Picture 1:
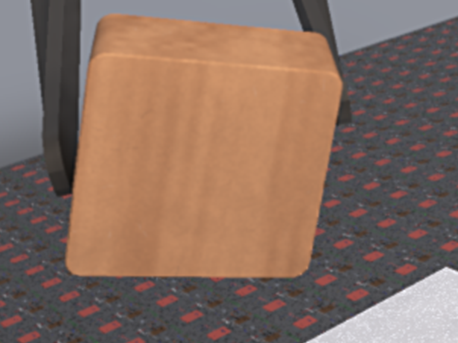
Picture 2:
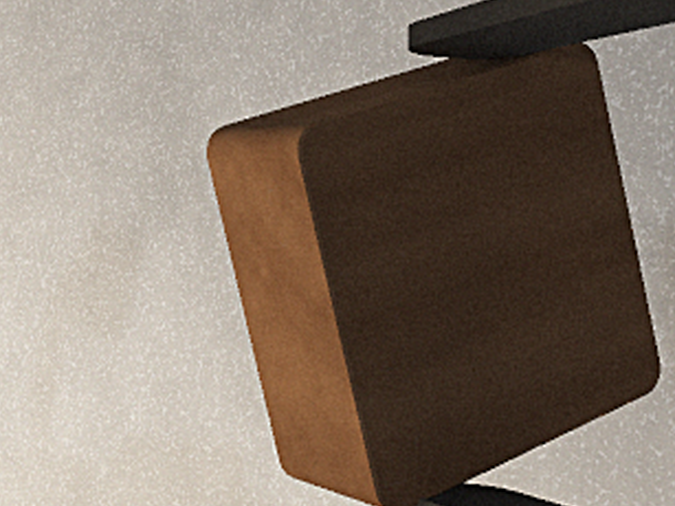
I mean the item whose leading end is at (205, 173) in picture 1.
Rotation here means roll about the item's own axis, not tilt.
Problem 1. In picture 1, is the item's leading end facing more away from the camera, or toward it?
Toward
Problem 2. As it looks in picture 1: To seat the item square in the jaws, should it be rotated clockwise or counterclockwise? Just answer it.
Counterclockwise
